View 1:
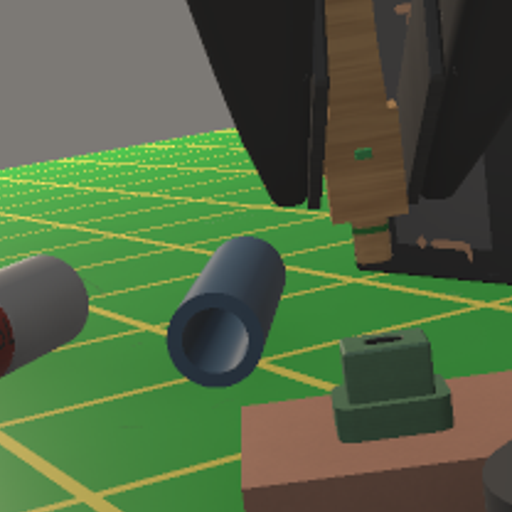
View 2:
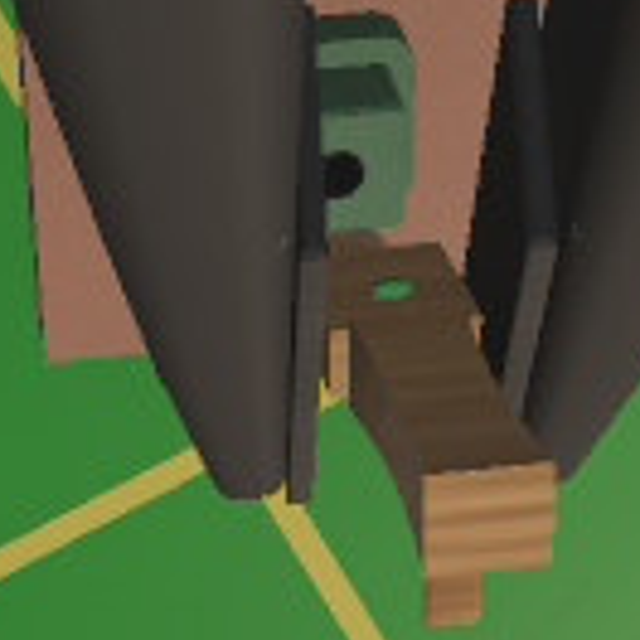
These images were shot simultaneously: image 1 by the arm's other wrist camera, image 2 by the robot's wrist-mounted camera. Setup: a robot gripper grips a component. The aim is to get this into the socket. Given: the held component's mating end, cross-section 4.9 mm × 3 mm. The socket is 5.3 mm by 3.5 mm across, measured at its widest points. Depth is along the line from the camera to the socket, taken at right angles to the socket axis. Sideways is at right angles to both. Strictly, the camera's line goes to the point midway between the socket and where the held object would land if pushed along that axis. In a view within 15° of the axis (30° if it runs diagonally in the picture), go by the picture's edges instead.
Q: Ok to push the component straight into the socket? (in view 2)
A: No. Swing the component's tail end 3 degrees to the left and 8 degrees further from the camera, pivoting on its leading end. Then push it straight in.

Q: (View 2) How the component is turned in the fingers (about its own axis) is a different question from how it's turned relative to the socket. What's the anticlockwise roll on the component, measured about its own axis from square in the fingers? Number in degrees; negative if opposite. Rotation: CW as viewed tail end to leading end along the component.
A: +1
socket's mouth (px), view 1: [383, 339]
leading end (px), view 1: [374, 259]
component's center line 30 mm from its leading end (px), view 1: [347, 33]
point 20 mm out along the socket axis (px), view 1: [366, 193]
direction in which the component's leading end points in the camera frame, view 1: [0.16, 0.90, 0.40]
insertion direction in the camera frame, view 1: [0.14, 0.95, 0.27]
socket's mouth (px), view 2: [327, 176]
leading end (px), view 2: [351, 248]
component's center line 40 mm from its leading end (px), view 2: [469, 482]
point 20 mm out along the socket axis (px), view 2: [373, 310]
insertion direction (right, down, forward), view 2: [-0.09, -0.66, 0.74]
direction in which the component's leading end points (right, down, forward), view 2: [-0.10, -0.55, 0.83]
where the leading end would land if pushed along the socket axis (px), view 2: [326, 176]
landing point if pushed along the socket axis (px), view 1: [383, 339]
